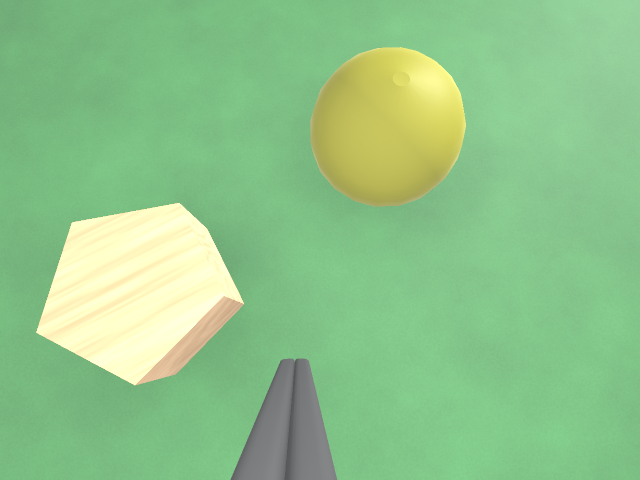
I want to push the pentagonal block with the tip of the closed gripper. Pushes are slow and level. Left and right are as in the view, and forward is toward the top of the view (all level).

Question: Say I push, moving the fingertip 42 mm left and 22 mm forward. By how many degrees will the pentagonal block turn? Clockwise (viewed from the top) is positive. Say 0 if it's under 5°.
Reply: 0
